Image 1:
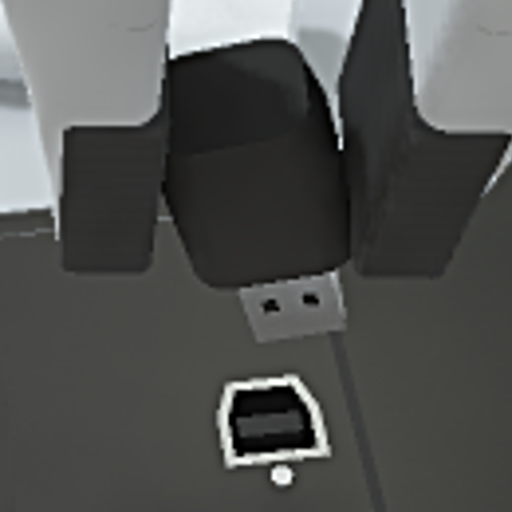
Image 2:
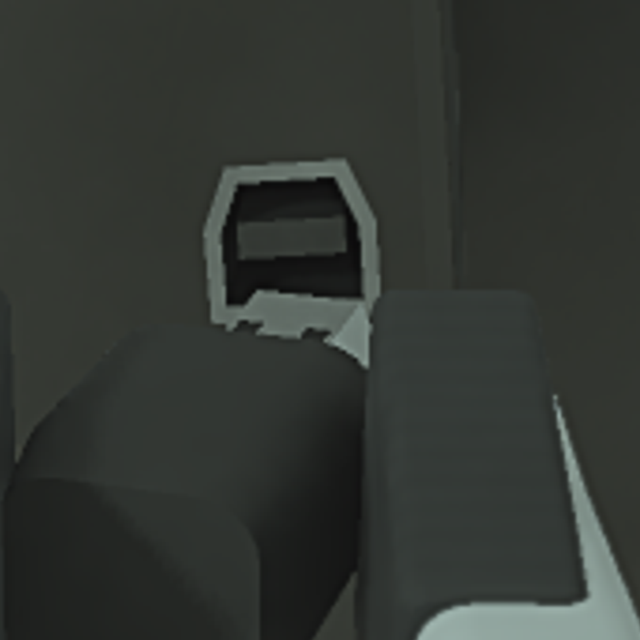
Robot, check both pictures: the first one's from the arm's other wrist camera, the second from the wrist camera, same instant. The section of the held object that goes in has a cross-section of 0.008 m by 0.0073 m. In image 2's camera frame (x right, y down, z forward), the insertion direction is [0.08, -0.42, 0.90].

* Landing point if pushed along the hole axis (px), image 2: (323, 250)
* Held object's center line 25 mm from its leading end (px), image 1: (240, 132)

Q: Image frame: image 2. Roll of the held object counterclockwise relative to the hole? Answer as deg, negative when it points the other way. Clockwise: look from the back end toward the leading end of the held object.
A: -6

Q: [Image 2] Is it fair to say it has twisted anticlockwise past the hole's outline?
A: No
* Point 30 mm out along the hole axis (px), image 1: (279, 230)

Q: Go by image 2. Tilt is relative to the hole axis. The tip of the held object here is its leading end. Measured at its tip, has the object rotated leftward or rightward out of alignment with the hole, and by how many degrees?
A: Rightward, 13°
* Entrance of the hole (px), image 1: (269, 419)

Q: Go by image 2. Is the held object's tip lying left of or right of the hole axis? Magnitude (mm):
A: Right, 2 mm

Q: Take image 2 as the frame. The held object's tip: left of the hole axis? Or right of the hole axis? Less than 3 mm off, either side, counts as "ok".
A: ok
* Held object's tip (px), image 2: (309, 360)
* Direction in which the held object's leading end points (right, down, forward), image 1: [0.30, 0.63, 0.72]
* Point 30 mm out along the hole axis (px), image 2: (260, 417)

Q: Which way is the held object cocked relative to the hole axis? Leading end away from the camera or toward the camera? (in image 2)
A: Toward

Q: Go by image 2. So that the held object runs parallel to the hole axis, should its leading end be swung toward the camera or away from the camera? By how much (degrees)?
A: Away, 4°
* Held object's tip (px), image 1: (298, 303)

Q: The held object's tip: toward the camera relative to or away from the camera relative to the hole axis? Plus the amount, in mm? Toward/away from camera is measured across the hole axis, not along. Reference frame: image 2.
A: 0 mm

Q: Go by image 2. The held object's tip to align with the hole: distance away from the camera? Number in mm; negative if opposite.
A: 0
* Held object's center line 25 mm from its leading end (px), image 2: (160, 553)
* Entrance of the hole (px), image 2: (290, 241)
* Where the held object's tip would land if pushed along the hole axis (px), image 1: (290, 422)

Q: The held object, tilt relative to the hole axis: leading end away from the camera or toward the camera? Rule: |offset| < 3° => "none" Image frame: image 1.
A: Away

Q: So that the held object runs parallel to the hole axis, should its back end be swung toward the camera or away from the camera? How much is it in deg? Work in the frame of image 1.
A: Away, 4°
